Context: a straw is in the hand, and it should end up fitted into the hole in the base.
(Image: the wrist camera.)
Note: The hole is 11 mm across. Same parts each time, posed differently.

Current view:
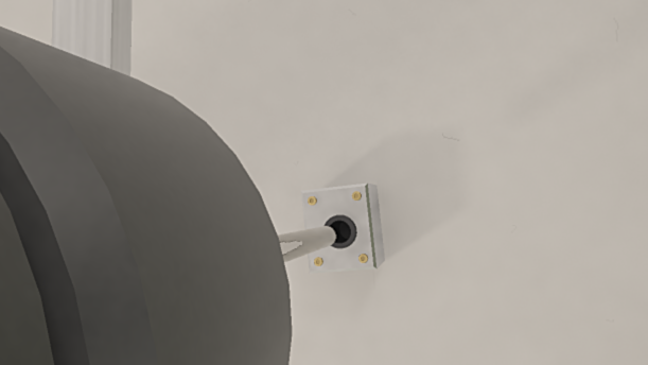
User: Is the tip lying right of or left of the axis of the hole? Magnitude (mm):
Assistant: Left, 0.5 mm
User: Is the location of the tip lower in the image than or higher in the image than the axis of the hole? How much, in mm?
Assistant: Lower, 0.3 mm
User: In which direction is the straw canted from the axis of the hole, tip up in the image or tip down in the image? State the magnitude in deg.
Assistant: 0°
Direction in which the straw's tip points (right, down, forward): [0.29, 0.01, 0.96]

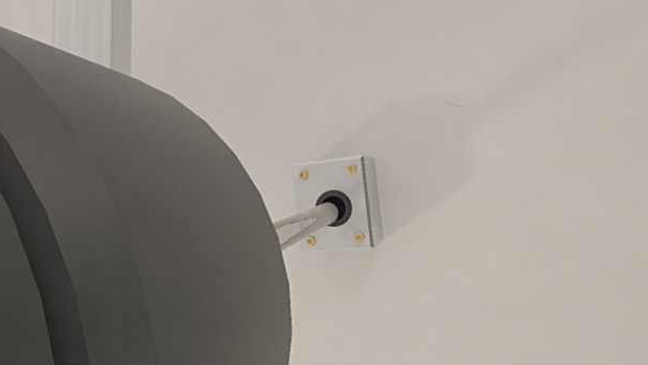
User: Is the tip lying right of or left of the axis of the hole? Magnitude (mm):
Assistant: Left, 0.7 mm
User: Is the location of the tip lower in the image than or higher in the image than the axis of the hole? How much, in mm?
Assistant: Lower, 1.5 mm
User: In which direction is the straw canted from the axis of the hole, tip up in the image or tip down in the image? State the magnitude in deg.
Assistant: Up, 2°
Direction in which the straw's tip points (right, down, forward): [0.30, -0.07, 0.95]

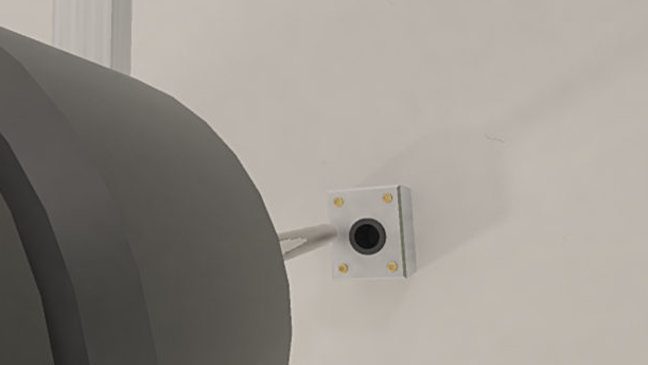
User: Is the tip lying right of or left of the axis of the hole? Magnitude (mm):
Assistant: Left, 14.4 mm
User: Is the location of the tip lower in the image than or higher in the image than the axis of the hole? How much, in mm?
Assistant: Higher, 1.4 mm
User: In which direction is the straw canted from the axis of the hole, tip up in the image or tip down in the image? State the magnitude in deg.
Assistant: Up, 2°
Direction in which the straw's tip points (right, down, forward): [0.30, 0.00, 0.96]

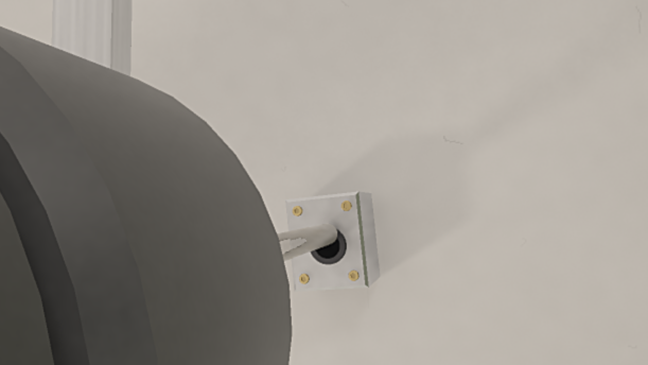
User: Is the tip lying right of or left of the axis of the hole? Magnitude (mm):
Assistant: Right, 0.4 mm
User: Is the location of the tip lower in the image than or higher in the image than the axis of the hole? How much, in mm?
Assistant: Higher, 5.2 mm
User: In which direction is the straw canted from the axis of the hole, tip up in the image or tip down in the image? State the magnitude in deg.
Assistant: Up, 1°
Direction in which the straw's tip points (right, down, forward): [0.30, 0.00, 0.96]

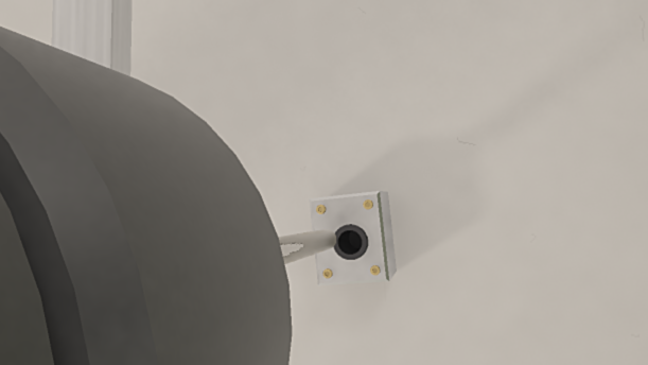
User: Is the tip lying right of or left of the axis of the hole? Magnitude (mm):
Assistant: Left, 7.0 mm
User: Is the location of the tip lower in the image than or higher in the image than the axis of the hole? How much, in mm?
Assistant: Higher, 2.4 mm
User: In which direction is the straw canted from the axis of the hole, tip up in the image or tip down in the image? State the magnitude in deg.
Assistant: Down, 1°
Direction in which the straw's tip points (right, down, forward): [0.29, 0.02, 0.96]
